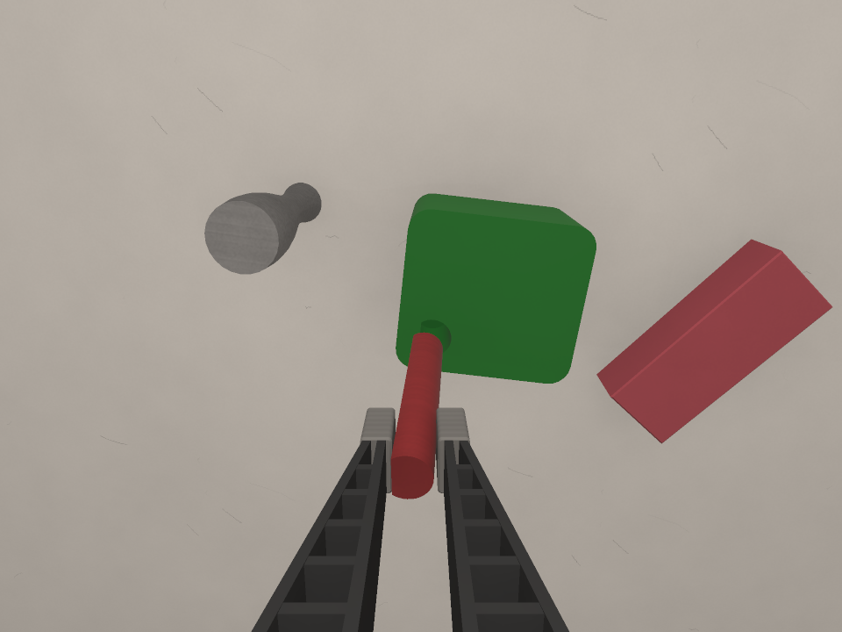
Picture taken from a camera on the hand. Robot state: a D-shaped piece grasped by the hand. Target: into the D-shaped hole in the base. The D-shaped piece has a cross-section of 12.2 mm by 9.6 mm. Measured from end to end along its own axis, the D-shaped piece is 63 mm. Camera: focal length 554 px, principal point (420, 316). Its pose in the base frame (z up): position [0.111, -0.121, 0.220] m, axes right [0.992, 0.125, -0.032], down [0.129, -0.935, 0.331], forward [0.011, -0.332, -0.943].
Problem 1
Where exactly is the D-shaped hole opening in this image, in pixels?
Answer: (431, 338)

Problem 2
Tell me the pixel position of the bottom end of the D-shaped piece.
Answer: (424, 349)

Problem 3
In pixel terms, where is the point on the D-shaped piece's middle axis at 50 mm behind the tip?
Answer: (411, 443)

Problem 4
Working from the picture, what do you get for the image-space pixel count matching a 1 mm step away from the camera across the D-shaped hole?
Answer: 2.7

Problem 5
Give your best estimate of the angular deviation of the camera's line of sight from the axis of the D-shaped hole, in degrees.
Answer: 21.6 deg

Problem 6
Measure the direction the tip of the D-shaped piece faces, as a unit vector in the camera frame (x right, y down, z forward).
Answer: [0.07, -0.41, 0.91]

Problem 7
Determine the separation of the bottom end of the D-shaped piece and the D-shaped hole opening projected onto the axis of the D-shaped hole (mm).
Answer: 10.7 mm

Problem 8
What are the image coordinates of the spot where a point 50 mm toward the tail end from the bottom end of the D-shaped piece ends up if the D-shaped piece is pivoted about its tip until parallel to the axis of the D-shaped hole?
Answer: (418, 429)

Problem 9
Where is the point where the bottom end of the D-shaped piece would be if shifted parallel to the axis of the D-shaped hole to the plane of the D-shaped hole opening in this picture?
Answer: (425, 337)

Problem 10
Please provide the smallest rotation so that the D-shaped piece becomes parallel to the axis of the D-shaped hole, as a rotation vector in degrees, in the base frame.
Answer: [-5, 1, 0]

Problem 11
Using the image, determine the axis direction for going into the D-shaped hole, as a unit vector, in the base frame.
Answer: [0.00, 0.00, -1.00]

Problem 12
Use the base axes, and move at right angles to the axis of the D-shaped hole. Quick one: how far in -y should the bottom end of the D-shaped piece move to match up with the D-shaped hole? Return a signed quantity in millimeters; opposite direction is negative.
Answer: 0.0

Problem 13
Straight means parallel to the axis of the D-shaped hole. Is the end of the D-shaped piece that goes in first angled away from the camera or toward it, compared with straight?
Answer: toward

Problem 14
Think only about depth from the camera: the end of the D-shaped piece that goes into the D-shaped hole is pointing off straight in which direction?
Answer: Toward the camera

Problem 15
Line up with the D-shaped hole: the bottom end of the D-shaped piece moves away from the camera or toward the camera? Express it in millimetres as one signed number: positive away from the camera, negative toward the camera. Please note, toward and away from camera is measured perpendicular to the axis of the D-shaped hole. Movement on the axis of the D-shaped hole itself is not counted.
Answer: 0.2

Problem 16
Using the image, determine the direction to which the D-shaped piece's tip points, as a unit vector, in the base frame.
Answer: [0.03, 0.09, -1.00]

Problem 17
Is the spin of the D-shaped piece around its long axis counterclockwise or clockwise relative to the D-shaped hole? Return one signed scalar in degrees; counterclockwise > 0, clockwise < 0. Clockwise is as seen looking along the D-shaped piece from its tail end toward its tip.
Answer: 6.3

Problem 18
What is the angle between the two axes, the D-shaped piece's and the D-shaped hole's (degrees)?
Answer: 5.3 deg
